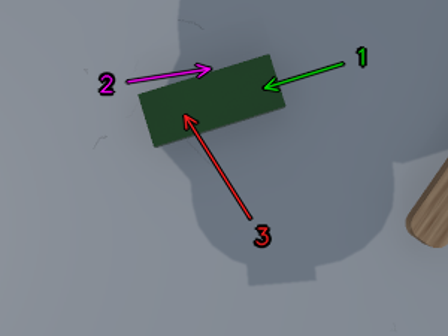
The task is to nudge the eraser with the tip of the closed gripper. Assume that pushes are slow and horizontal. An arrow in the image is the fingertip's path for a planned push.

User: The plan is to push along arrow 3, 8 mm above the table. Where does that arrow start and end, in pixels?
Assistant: From [250, 218] to [185, 115]

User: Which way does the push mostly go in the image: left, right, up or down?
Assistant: up

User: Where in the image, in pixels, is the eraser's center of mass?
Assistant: [211, 101]

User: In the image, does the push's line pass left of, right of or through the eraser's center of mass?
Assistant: Left of it

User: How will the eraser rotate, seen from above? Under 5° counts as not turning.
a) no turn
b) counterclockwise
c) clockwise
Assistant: c
